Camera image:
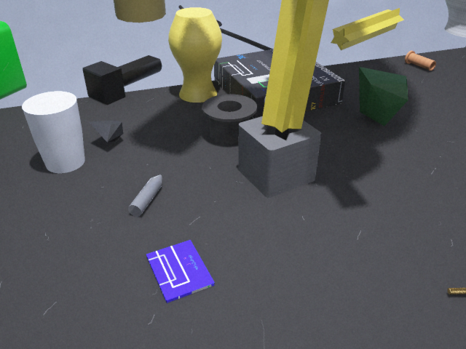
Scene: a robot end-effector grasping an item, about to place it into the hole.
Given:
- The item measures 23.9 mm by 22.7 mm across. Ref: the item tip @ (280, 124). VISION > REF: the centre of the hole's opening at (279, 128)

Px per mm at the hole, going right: 1.7
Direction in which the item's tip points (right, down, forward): [-0.11, 0.85, 0.51]
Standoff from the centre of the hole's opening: 2 mm
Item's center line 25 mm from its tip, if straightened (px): (283, 85)
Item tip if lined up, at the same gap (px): (279, 126)
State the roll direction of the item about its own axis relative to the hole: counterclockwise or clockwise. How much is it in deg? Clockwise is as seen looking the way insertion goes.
16° clockwise
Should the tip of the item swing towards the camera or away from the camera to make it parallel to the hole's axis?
Away
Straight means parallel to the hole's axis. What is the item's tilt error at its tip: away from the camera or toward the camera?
The tip is off by 6° toward the camera.
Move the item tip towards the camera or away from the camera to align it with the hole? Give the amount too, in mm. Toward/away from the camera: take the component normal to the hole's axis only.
2 mm towards
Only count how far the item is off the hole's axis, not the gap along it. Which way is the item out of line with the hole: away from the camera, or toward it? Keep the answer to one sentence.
It is out of line away from the camera.
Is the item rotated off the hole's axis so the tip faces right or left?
Left
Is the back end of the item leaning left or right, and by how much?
Right, 6°
